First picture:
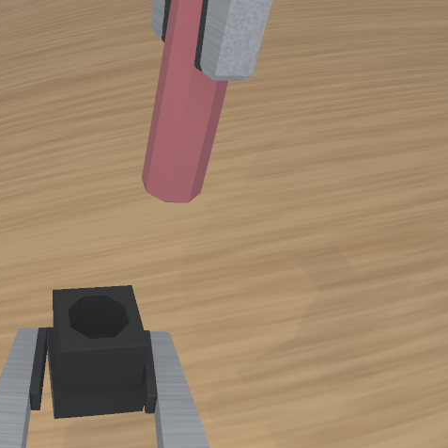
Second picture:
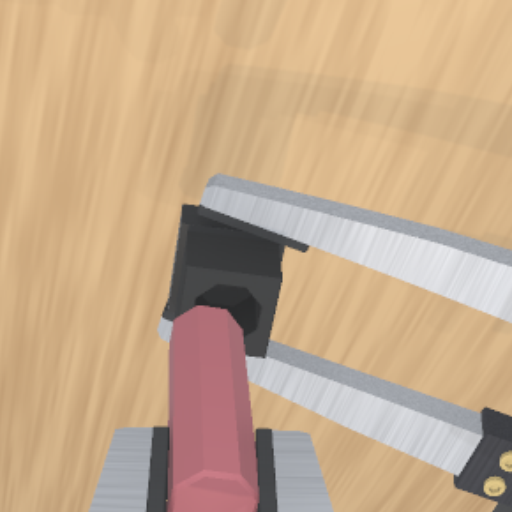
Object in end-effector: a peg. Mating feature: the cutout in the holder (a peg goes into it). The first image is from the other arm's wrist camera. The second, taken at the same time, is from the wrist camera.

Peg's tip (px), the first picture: [170, 187]
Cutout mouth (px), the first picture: [98, 315]
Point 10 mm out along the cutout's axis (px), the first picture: [101, 282]
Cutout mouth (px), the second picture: [226, 314]
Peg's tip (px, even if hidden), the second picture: [205, 334]
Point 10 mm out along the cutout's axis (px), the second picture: [227, 343]
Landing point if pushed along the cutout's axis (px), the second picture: [206, 249]
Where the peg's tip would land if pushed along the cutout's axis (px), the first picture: [152, 293]

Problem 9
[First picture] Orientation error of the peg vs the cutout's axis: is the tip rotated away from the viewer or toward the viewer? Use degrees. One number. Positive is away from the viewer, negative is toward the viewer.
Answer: 1

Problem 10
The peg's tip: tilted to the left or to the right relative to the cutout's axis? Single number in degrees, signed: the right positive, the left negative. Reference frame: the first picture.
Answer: -3

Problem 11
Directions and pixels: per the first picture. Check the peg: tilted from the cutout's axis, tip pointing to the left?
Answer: Yes

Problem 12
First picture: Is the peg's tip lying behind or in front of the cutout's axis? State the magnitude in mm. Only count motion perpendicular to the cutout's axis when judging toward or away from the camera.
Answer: Behind, 9.4 mm

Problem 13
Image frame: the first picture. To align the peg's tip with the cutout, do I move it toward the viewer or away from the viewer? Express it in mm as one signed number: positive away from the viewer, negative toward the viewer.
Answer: -9.4

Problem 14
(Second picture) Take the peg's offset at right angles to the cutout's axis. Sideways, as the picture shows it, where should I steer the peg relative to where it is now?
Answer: Further right

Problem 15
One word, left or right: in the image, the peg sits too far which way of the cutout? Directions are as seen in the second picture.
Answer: left
